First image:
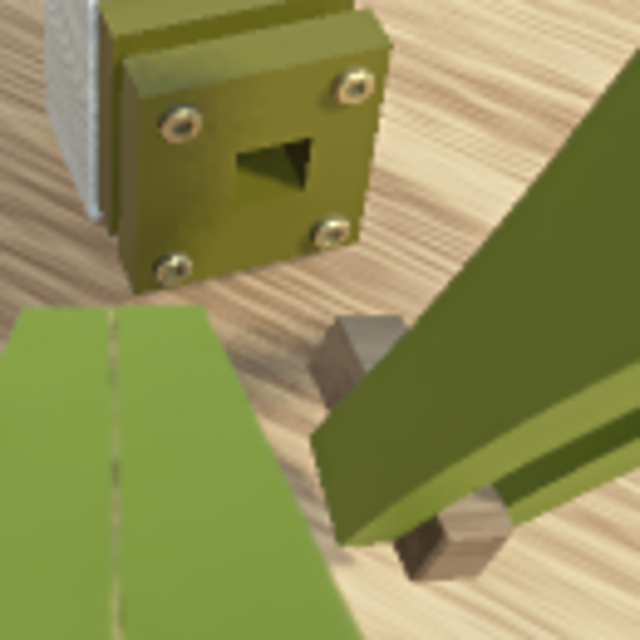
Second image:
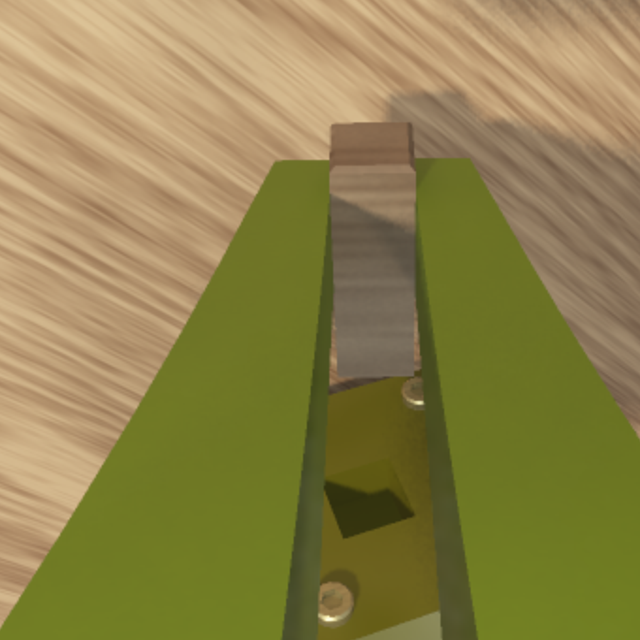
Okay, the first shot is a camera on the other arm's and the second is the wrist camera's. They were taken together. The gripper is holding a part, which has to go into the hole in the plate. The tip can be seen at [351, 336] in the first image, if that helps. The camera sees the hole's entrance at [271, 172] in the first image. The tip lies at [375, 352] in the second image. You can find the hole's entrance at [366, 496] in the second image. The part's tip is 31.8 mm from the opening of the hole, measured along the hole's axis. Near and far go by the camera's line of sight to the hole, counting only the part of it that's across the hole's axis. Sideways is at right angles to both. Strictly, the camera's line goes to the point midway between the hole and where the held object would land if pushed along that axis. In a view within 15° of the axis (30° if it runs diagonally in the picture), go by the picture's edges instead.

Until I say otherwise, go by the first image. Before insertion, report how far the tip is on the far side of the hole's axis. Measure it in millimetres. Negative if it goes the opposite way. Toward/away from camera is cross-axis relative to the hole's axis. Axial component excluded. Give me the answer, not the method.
-2
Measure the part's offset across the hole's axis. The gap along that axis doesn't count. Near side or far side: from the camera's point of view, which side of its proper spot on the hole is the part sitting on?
Near side
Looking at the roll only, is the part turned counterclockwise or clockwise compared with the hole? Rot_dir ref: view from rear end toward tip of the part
clockwise
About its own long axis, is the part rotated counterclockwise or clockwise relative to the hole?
clockwise
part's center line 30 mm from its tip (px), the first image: [448, 527]
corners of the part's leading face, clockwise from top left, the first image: [337, 315], [392, 314], [365, 357], [310, 358]
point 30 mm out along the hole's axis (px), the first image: [352, 332]
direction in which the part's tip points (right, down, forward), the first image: [-0.29, -0.71, 0.64]
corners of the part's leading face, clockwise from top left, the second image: [343, 329], [406, 329], [408, 376], [343, 377]
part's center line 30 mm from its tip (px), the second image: [372, 174]
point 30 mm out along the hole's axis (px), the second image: [363, 355]
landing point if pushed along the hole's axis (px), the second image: [377, 504]
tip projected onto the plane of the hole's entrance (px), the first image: [265, 166]
